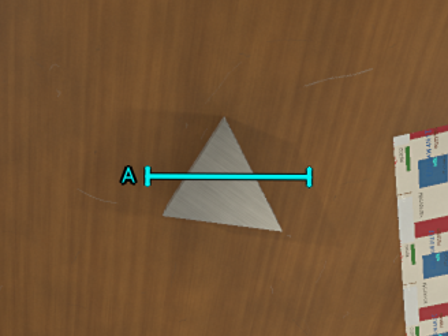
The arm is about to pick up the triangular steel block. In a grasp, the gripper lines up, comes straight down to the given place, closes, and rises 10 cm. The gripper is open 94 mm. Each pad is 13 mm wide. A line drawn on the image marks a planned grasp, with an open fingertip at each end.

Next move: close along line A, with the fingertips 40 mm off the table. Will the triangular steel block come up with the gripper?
No
